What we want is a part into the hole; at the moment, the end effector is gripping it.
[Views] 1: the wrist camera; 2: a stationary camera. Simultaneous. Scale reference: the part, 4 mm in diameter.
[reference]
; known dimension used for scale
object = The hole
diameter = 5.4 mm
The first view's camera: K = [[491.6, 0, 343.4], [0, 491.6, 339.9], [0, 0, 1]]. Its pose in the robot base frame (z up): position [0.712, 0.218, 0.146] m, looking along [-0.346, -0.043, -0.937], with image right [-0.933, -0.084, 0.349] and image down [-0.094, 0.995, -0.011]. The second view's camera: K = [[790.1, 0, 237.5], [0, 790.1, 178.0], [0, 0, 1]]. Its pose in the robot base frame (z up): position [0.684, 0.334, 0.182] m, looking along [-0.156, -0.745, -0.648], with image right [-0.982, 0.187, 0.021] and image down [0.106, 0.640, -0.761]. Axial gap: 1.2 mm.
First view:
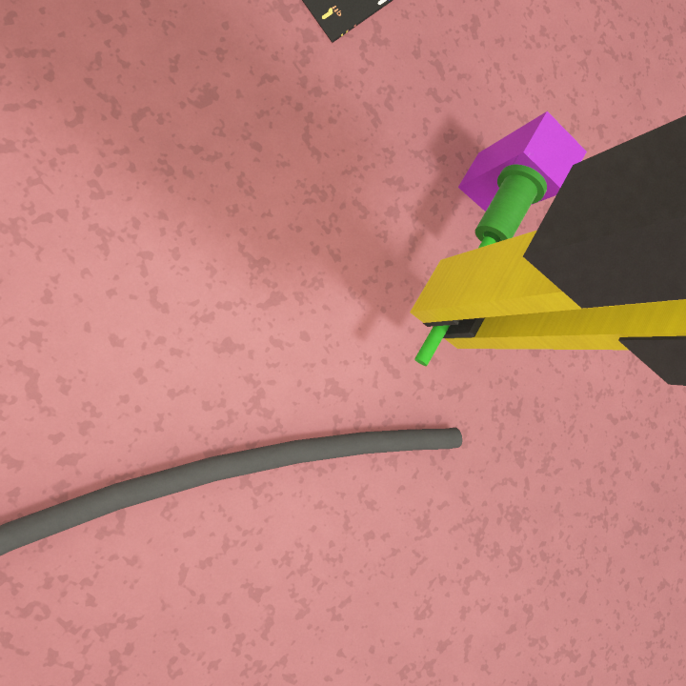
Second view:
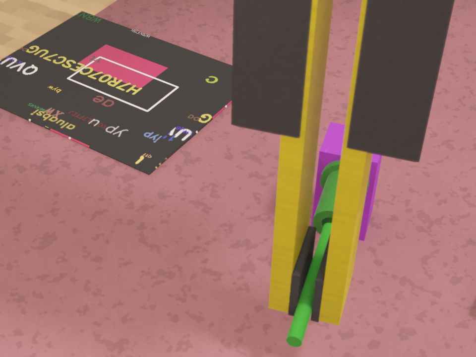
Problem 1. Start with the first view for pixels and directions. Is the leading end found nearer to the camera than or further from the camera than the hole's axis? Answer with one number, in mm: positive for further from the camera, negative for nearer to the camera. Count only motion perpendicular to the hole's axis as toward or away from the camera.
0
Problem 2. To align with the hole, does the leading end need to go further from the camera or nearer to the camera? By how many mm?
0 mm
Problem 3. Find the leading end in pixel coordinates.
(489, 240)
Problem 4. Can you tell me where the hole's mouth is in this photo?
(491, 237)
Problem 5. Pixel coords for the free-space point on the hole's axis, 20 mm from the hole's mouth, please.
(460, 292)
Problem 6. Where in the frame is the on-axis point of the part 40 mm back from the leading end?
(425, 353)
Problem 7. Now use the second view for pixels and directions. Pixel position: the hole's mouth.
(330, 225)
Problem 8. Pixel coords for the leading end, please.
(330, 228)
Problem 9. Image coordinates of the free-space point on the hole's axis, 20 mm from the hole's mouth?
(315, 273)
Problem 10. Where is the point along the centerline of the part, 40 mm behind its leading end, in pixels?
(296, 333)
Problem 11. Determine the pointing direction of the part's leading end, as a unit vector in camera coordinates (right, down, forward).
[0.29, -0.61, 0.73]
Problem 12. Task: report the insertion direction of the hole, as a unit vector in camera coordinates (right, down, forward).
[0.29, -0.61, 0.73]
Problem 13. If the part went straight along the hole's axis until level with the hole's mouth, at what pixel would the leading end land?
(330, 225)
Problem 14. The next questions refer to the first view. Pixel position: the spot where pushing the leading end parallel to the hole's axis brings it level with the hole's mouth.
(491, 237)
